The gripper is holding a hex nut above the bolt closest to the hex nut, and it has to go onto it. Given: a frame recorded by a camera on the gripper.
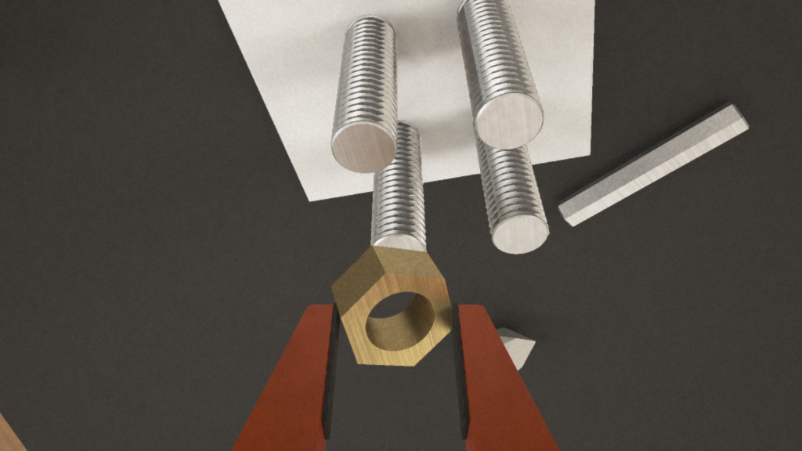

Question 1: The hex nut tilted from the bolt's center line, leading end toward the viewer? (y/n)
No
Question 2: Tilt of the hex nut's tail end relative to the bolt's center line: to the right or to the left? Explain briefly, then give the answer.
Leading end at (385, 291)
10 mm back along its center line: (400, 321)
If it were straight, that would be at (385, 335)
The difference has a component of 15.1 px to the right
At about 5.57 px/mm, that's 15.1 / 5.57 = 2.7 mm
Its tail end leans asin(2.7 / 10) = 16° that way, so its leading end points to the left
Final answer: Right
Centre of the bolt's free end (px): (398, 254)
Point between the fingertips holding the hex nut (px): (395, 312)
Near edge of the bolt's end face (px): (398, 235)
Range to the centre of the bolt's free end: 11.9 cm
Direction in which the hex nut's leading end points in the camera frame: [-0.27, -0.44, 0.86]
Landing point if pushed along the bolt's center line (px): (386, 247)
